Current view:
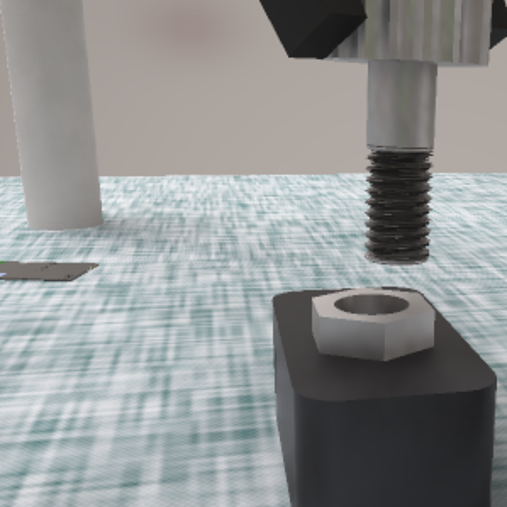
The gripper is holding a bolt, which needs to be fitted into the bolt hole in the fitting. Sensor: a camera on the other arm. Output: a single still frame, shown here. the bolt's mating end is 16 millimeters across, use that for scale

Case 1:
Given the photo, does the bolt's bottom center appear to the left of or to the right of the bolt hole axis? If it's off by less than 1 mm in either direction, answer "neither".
Right

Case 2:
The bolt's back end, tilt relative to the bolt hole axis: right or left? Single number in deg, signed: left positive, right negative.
-1

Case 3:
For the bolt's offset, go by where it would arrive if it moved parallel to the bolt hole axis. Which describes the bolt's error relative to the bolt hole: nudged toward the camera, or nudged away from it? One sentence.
It's nudged away from the camera.
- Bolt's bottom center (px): (396, 258)
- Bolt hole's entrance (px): (371, 304)
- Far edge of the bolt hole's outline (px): (372, 294)
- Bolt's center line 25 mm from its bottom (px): (400, 151)
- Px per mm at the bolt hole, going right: 4.3
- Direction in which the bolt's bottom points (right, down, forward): [-0.04, 0.96, 0.27]
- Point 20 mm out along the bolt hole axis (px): (372, 219)
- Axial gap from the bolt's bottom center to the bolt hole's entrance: 9.5 mm
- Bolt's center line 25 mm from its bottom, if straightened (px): (398, 151)
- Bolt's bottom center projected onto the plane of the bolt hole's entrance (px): (396, 297)
